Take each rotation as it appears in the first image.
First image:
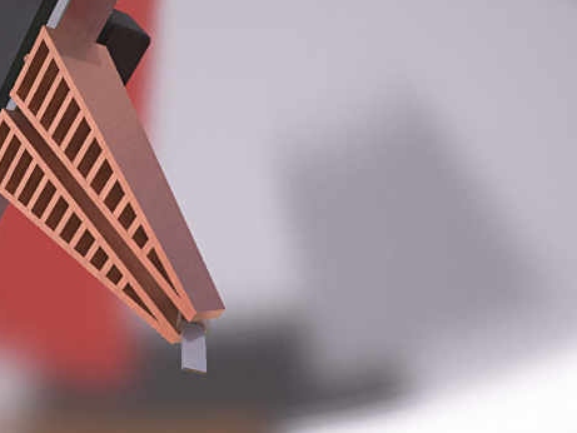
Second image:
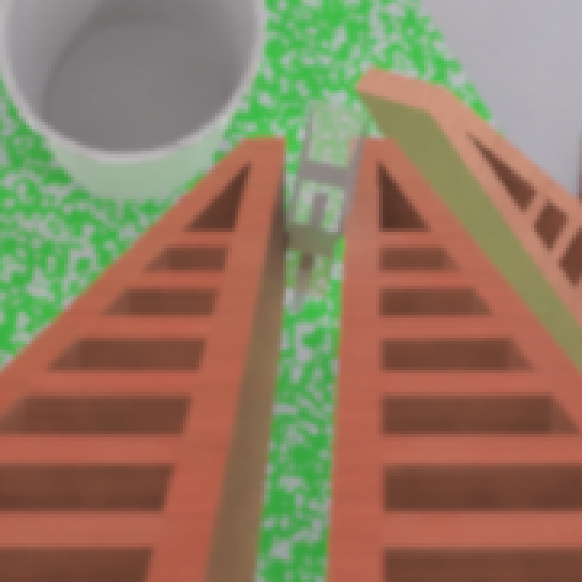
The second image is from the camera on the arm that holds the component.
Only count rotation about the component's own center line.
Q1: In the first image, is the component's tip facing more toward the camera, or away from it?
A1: toward
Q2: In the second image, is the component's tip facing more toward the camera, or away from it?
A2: away
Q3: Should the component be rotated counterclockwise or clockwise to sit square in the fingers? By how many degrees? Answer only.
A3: clockwise, 11.2°
